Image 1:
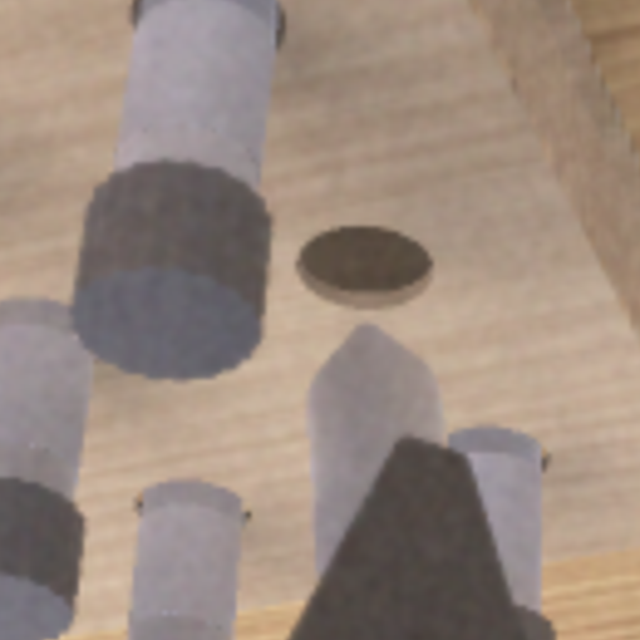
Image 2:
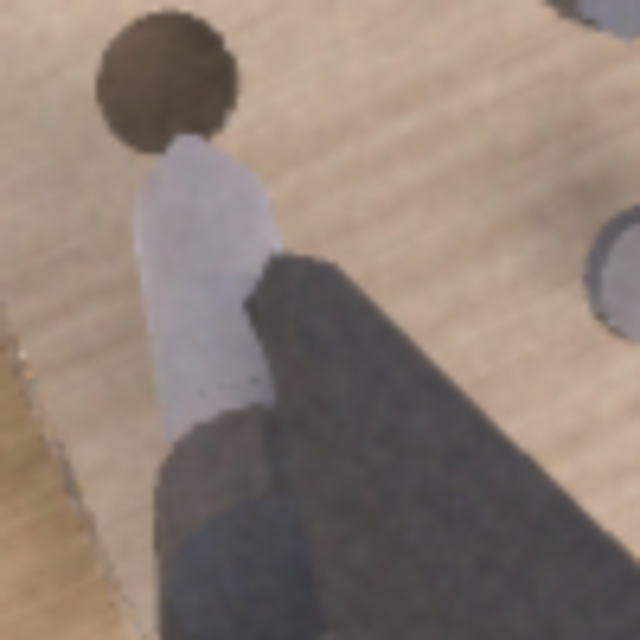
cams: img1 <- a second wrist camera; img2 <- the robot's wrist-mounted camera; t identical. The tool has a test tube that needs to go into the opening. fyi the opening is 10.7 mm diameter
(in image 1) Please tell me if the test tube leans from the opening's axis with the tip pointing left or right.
left

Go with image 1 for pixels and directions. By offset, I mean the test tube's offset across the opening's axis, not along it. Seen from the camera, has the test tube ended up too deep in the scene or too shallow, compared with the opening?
Too shallow

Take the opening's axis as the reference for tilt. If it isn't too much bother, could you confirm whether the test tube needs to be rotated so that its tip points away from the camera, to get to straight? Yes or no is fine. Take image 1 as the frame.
No

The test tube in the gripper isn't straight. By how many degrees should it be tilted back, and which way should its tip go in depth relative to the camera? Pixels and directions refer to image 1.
22.6°, tip toward the camera

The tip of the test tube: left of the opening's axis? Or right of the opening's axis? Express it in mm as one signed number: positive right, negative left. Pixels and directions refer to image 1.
+0.5
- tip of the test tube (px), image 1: [367, 336]
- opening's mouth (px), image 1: [364, 268]
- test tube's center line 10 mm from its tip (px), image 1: [375, 412]
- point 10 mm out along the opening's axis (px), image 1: [358, 374]
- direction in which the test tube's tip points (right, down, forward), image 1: [-0.15, -0.52, 0.84]
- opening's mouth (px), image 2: [168, 84]
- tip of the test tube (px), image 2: [187, 147]
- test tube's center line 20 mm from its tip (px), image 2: [221, 314]
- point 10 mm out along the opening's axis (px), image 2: [199, 104]
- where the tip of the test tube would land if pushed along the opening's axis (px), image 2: [161, 129]
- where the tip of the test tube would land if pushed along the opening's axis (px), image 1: [373, 243]

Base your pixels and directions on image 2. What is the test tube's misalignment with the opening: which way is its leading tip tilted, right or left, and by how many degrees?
Right, 4.1 degrees

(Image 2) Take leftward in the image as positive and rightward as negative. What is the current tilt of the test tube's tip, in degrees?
-4.1°

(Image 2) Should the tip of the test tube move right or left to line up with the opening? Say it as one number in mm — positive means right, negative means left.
+0.4
